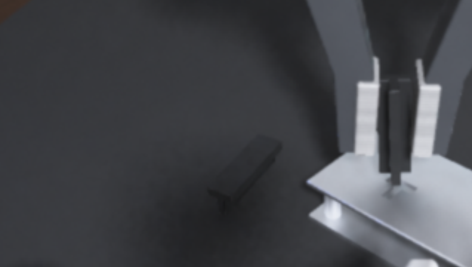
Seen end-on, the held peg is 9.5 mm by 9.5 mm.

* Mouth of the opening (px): [395, 189]
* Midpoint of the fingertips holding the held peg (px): [392, 141]
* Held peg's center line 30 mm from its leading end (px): [393, 88]
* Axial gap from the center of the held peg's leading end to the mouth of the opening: 3.3 mm
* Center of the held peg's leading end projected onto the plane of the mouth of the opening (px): [395, 185]
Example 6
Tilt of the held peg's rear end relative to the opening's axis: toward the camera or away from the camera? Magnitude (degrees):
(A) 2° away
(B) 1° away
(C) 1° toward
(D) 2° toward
A
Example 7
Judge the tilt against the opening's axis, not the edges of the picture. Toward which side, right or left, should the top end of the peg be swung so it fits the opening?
right
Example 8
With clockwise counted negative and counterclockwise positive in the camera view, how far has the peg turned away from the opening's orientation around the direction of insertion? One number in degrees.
+40°
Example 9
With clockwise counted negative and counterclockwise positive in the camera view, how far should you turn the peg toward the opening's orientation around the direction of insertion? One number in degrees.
-40°
